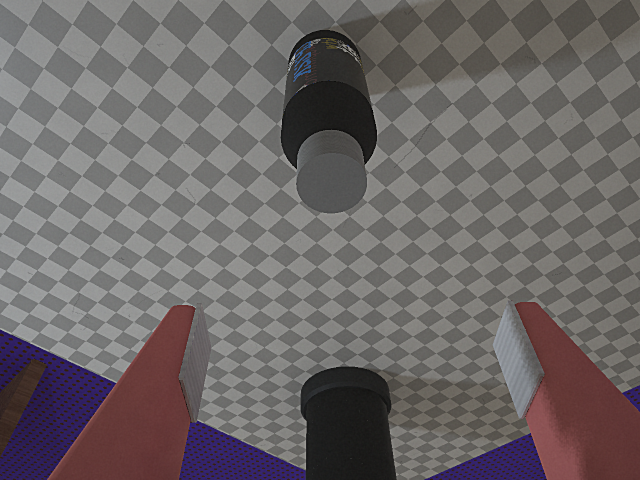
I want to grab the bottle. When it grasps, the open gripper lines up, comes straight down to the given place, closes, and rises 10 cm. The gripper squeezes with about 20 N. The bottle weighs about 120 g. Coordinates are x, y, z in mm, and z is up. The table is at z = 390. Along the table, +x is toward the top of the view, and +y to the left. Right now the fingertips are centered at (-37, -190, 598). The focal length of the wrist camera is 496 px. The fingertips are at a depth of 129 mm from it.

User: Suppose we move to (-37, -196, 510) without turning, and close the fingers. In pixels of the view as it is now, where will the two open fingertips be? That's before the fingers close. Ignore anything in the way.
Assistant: (258, 157) and (449, 155)

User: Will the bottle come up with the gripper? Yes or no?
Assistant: Yes
